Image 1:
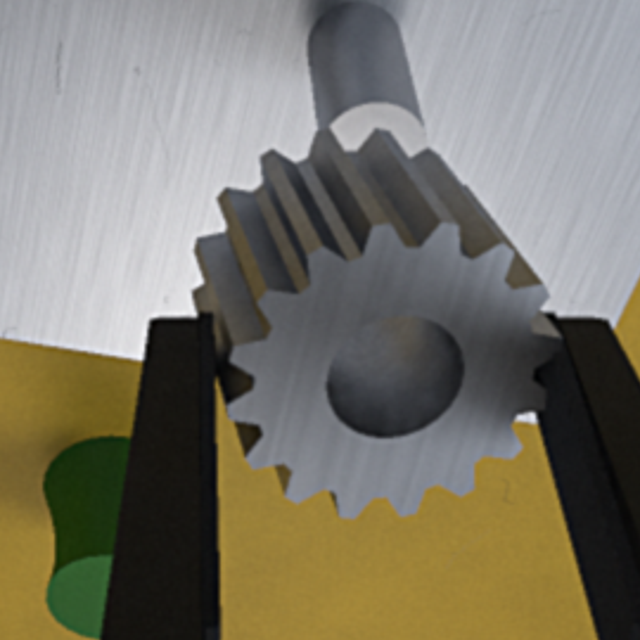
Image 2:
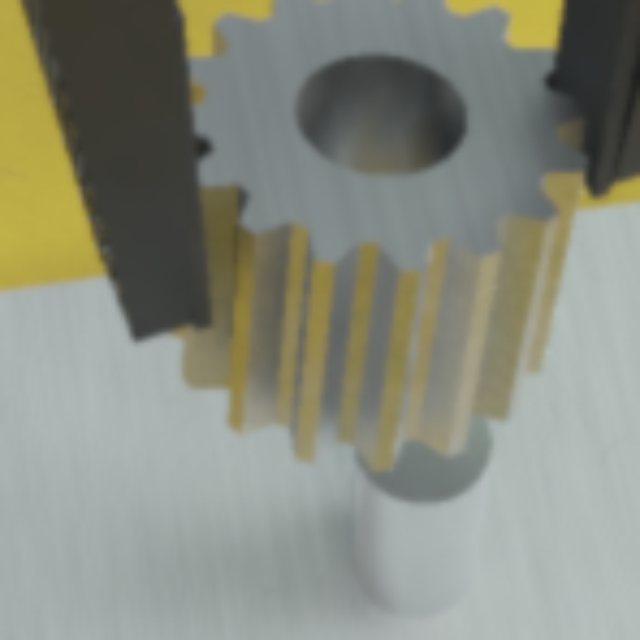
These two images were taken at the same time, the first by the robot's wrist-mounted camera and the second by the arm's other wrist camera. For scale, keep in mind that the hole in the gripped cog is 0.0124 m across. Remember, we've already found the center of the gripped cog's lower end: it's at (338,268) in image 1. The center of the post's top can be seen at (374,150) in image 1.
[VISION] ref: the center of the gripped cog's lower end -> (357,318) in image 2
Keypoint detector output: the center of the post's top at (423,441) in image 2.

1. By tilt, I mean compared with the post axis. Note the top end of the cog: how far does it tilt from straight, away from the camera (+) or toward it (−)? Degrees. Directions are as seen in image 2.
12°
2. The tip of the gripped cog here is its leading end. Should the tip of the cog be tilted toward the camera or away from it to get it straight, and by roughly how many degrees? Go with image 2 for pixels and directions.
Away from the camera, 12°
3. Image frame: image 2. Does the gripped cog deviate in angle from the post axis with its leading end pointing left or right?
Left
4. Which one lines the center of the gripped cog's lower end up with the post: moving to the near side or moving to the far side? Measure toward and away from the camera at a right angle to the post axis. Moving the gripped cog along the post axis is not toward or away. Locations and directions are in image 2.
Far side
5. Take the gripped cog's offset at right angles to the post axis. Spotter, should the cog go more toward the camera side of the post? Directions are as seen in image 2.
No
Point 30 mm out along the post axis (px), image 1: (404,308)
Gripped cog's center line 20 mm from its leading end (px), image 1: (389,366)
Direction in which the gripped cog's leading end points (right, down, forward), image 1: [-0.14, -0.49, 0.86]
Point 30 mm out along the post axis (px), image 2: (435,265)
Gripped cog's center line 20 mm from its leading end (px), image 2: (378,135)
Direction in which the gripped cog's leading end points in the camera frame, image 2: [-0.08, 0.63, 0.77]
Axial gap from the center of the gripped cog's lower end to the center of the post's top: 24.3 mm
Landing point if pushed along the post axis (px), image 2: (355,456)
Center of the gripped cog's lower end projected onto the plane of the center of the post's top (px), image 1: (321,143)
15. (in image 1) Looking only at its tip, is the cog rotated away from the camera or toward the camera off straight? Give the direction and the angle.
Away from the camera, 7°
